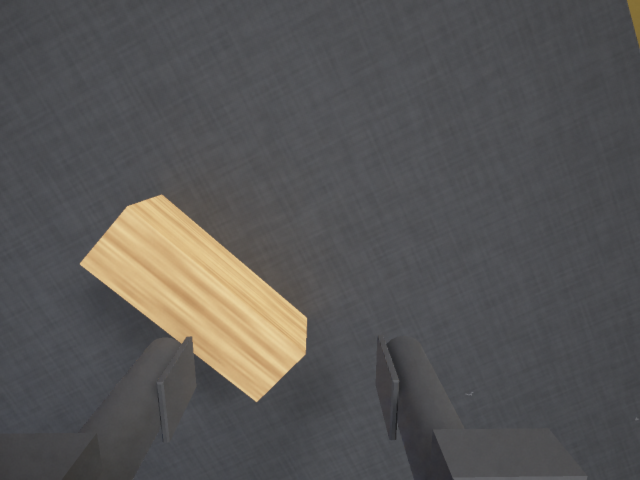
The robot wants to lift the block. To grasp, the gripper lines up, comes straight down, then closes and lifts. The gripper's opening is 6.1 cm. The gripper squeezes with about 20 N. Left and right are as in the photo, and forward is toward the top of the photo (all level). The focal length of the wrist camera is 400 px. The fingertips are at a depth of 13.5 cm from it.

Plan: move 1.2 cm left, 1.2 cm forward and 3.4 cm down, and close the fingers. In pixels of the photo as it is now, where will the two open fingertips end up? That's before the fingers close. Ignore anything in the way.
(187, 292) and (335, 291)

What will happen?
A finger hits the block on the way in.

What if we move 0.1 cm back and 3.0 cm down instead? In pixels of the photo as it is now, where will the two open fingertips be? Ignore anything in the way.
(216, 325) and (365, 324)

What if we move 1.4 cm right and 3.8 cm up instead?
(205, 444) and (455, 441)

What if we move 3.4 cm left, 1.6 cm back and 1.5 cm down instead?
(119, 379) and (279, 378)
